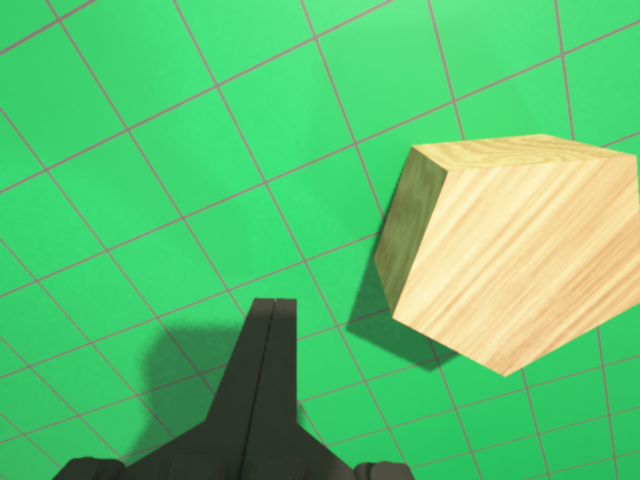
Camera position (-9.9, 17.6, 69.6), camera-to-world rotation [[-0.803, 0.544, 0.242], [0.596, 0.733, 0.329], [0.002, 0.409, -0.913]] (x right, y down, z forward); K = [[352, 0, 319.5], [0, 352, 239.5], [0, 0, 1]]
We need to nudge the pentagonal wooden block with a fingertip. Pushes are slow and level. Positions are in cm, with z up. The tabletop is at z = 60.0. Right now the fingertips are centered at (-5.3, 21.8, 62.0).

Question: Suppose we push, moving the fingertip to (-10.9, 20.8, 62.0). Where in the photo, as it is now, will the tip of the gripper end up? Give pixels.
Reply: (442, 180)

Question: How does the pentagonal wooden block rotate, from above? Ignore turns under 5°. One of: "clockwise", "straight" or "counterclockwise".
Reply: clockwise
